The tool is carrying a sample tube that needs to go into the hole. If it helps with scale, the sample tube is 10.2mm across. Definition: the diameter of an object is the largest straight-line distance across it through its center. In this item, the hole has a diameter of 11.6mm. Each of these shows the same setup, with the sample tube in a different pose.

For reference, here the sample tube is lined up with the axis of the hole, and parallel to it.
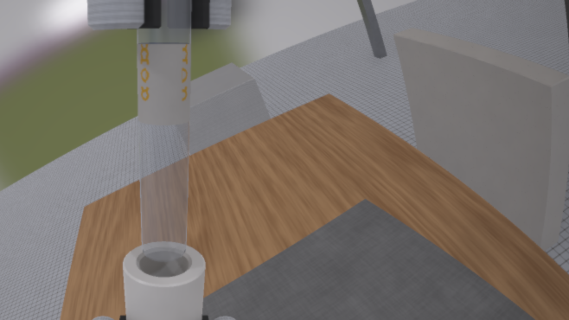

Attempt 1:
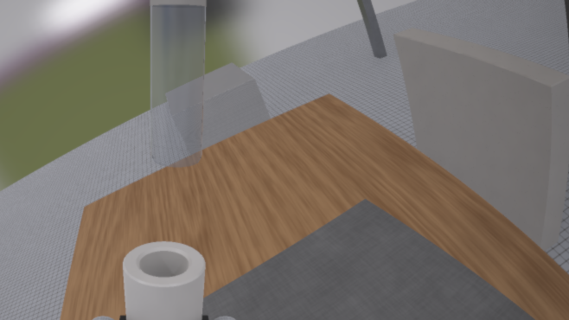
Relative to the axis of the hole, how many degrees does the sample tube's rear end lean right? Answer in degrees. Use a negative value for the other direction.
0
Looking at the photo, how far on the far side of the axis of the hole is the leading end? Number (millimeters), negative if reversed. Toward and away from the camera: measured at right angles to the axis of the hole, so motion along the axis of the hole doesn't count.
-1.5
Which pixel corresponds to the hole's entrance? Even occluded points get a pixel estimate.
[164, 261]

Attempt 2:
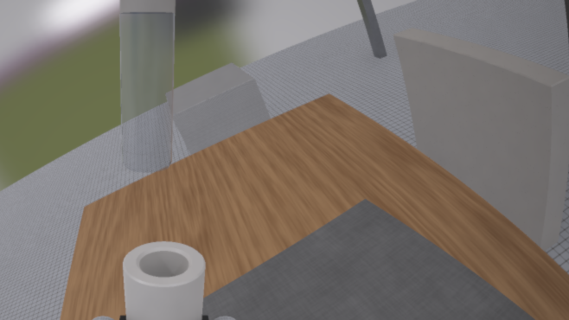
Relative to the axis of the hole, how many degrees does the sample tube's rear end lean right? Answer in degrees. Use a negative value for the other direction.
+1
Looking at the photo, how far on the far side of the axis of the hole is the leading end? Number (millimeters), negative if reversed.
-0.9
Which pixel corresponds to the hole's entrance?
[164, 261]

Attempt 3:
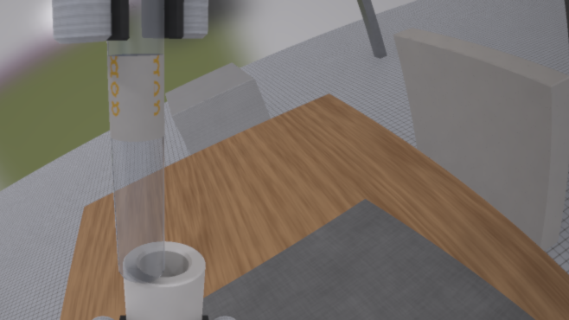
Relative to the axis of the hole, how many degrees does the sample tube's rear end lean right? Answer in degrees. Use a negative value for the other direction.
0
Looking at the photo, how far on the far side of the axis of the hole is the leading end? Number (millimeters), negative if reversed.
-5.2
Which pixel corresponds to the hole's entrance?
[164, 261]

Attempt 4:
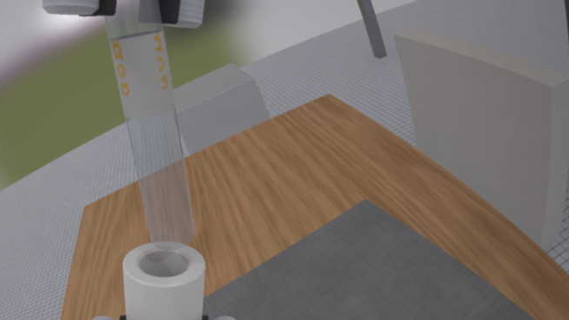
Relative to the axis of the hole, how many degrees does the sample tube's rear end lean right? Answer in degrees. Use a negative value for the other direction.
-9
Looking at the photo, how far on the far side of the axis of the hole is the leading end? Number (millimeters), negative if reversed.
+1.8
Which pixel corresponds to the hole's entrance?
[164, 261]

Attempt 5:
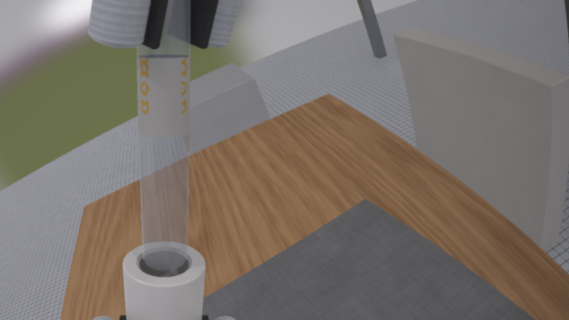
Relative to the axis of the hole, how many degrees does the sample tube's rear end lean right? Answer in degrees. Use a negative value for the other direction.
0
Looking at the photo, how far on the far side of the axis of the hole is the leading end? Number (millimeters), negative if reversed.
+0.2
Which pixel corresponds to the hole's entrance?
[164, 261]

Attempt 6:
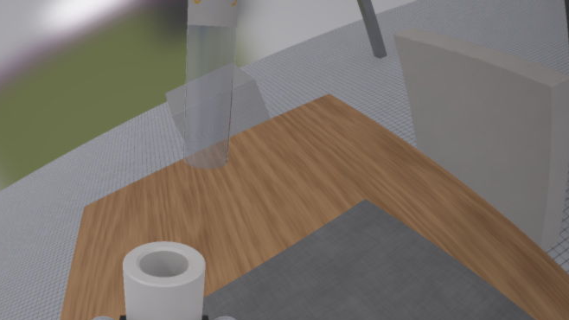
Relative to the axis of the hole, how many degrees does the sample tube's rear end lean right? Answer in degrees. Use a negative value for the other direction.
+1
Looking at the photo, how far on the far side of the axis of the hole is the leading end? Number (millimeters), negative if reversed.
+8.3
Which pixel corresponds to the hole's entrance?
[164, 261]

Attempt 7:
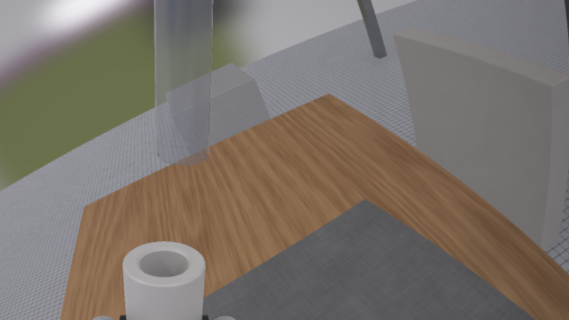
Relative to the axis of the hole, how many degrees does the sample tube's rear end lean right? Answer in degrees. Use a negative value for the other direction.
0
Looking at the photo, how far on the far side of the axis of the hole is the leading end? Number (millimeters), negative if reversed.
-4.2
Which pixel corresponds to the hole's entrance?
[164, 261]
